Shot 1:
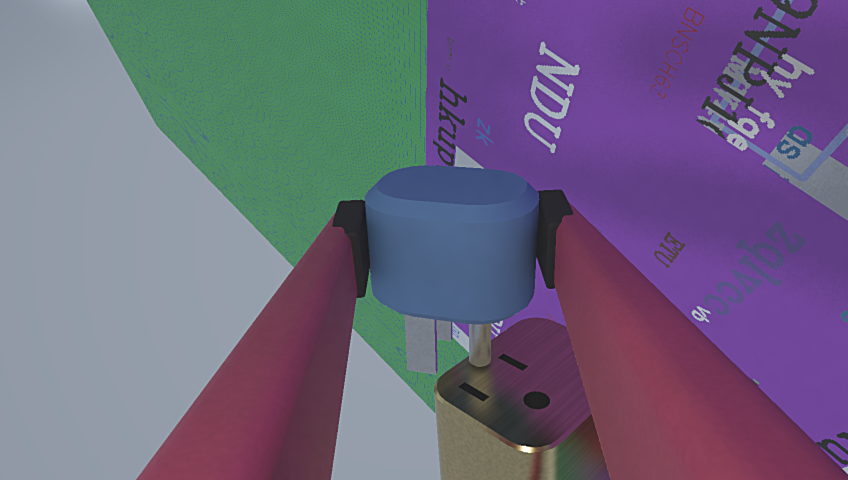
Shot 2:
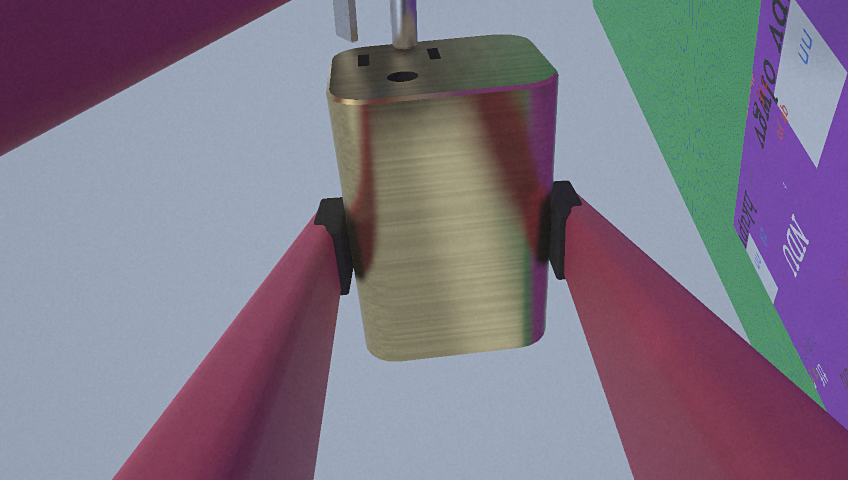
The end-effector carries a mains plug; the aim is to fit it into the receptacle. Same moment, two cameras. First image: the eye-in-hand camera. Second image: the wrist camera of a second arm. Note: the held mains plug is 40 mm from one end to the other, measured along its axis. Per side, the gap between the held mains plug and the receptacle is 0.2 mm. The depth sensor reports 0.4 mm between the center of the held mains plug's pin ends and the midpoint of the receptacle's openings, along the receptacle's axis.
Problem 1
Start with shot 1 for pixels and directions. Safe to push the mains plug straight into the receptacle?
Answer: Not yet. Tilt the mains plug's tail end 2° nearer to the camera, pivoting on its tip. Twist it 29° clockwise, as seen from its tail end. Shift the mains plug 12.4 mm to the right and 9.4 mm nearer to the camera. Then slide it straight in.
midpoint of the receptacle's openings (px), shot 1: (513, 387)
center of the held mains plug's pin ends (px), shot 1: (453, 357)
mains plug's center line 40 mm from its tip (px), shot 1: (451, 185)
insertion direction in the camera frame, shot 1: [0.06, 0.89, 0.45]
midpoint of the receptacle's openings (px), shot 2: (400, 65)
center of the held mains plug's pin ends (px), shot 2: (388, 39)
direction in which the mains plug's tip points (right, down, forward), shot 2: [0.02, 0.84, 0.54]
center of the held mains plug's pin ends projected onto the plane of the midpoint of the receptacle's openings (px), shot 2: (388, 41)
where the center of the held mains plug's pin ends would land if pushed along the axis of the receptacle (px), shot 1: (453, 359)
